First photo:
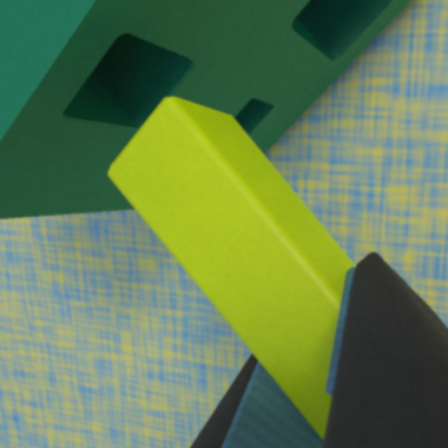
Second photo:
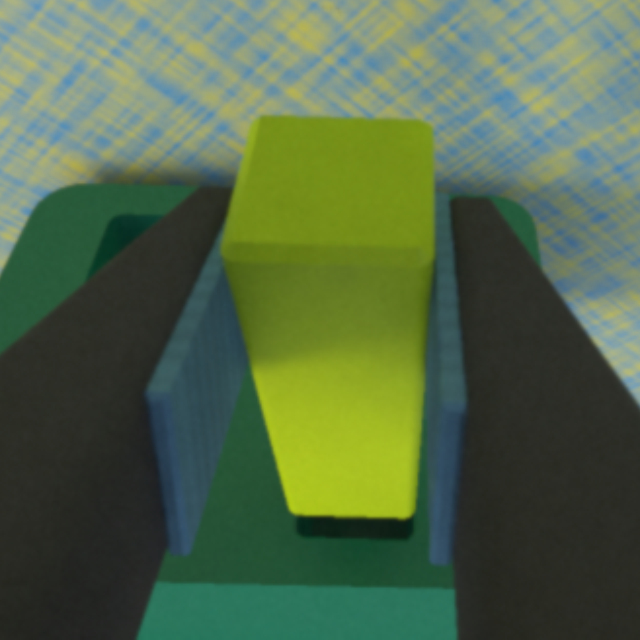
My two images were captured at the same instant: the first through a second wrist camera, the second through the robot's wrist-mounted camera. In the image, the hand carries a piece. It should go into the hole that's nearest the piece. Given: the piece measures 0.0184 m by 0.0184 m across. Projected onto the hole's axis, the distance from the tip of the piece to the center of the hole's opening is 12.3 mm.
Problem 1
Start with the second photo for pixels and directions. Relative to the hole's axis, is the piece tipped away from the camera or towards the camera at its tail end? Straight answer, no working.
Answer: towards

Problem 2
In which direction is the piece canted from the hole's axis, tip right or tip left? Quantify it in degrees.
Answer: right, 1°

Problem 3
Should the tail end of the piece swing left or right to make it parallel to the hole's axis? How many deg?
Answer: right, 1°

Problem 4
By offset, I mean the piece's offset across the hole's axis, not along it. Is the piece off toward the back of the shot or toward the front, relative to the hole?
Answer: Toward the front

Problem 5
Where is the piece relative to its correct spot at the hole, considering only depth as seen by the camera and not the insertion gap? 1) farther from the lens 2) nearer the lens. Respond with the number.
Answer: 2

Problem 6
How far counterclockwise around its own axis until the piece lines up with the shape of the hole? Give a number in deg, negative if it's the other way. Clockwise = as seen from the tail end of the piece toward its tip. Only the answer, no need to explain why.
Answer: 1
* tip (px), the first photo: (170, 139)
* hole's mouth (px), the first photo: (133, 88)
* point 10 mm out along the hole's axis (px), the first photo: (169, 130)
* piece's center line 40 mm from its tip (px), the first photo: (311, 311)
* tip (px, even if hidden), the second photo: (355, 456)
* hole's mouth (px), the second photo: (357, 478)
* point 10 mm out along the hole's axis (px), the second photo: (357, 451)
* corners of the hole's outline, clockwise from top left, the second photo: (307, 424), (414, 426), (414, 539), (294, 536)
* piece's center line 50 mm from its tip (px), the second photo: (340, 258)
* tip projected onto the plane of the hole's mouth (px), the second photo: (356, 489)
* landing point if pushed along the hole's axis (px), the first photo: (126, 86)

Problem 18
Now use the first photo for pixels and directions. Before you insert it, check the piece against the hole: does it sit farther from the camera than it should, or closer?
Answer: Closer
